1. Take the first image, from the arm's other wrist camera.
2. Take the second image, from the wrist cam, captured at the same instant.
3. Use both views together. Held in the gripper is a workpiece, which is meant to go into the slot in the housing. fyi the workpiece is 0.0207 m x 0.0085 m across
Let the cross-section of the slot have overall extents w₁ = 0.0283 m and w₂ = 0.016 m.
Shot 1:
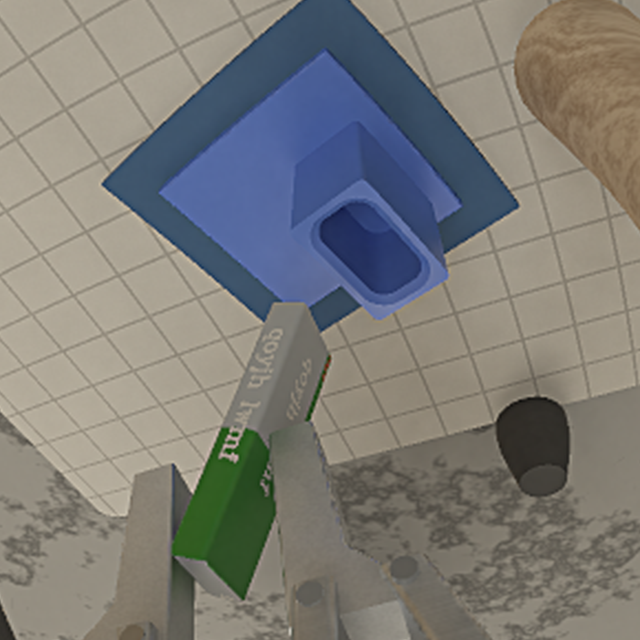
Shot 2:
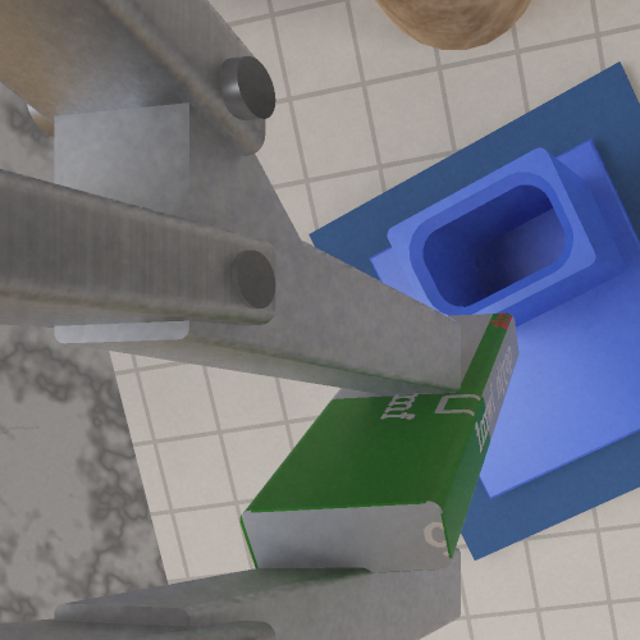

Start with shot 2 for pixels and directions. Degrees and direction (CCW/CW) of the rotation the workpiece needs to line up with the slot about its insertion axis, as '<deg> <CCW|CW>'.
24 CCW

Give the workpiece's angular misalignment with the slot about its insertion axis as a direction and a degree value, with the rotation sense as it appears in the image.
clockwise 24 deg

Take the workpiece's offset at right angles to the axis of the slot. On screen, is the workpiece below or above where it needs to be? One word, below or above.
below

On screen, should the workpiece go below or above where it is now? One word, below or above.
above

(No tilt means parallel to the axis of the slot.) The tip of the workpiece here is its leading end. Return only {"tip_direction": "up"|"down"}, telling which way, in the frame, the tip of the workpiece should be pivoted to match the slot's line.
{"tip_direction": "down"}

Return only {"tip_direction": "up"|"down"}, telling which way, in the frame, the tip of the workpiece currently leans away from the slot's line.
{"tip_direction": "up"}

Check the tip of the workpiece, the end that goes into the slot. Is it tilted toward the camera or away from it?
Away from it

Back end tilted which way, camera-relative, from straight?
Toward the camera.
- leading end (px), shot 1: (303, 331)
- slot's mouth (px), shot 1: (371, 254)
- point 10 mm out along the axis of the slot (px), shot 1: (373, 277)
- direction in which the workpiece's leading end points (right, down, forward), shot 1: [0.36, -0.85, 0.39]
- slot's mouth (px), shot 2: (490, 246)
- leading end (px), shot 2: (455, 339)
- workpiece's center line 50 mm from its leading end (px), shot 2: (377, 485)
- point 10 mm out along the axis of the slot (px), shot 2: (472, 241)
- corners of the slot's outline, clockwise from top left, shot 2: (409, 240), (535, 173), (572, 251), (447, 315)
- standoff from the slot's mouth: 24.3 mm
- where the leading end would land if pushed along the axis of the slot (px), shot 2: (499, 336)
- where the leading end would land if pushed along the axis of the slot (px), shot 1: (305, 271)
